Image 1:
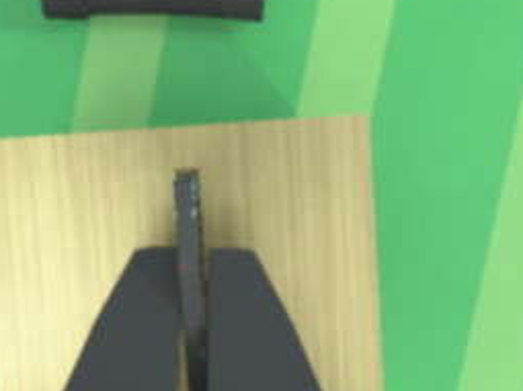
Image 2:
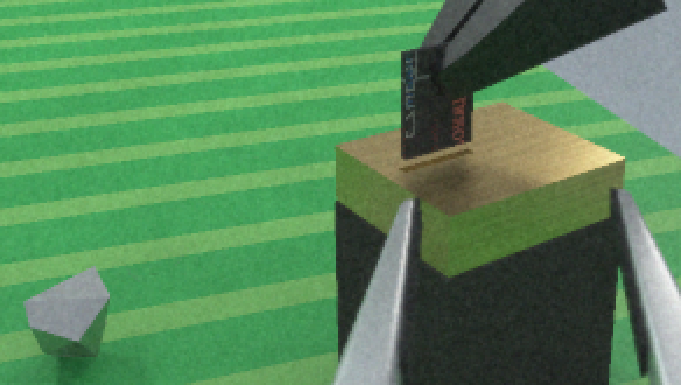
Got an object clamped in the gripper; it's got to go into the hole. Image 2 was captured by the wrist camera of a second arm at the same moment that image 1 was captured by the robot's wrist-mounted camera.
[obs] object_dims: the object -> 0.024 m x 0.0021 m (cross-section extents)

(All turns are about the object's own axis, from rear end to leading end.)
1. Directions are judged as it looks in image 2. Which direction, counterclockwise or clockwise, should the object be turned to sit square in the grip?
Clockwise

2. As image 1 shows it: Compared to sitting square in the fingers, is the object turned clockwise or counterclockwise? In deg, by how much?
Counterclockwise, 5°

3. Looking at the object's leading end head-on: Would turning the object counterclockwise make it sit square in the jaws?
Yes

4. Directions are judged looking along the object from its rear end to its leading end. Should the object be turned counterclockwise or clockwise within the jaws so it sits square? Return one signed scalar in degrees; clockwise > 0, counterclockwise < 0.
5
